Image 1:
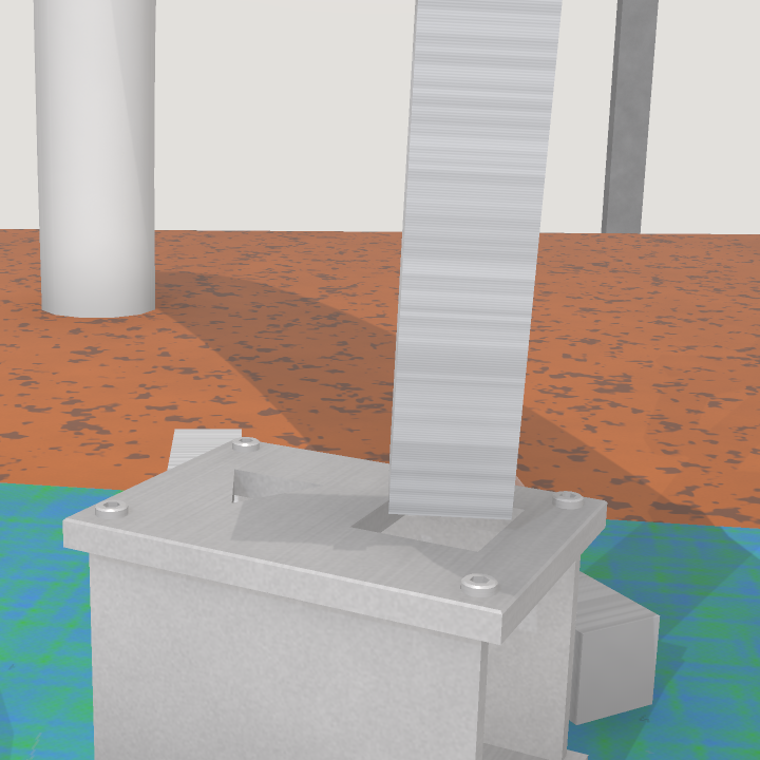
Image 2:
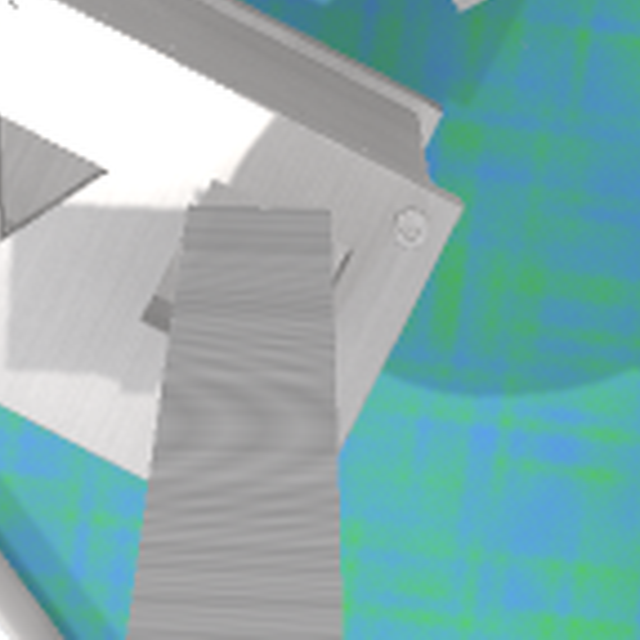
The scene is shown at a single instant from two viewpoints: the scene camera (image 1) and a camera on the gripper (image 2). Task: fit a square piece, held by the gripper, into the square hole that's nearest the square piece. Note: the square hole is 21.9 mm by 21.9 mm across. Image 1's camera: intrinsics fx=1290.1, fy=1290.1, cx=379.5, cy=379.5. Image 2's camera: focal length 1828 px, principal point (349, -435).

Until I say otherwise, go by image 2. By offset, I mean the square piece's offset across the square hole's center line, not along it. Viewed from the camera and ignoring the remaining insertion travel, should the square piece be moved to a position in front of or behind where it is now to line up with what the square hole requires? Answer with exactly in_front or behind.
behind

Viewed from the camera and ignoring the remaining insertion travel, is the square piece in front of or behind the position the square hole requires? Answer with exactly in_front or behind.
in_front

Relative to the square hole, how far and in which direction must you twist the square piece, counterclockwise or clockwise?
Twist it 24.7° clockwise.

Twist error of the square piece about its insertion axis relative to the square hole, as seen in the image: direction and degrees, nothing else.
counterclockwise 24.7°

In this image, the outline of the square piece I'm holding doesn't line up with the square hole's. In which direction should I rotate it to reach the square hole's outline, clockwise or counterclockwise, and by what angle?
Clockwise, 24.7°.

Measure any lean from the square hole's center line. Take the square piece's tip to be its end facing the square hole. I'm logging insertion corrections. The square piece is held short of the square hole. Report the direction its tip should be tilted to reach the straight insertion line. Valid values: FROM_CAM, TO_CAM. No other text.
FROM_CAM

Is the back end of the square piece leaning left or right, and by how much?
Right, 1.8°

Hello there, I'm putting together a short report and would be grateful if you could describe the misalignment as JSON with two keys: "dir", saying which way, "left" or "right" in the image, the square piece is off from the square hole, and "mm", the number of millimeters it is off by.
{"dir": "right", "mm": 1.1}

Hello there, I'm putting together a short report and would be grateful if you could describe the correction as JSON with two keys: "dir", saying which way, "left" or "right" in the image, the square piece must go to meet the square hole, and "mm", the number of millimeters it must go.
{"dir": "left", "mm": 1.1}

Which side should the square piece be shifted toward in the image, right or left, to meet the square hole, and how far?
Left, 1.1 mm
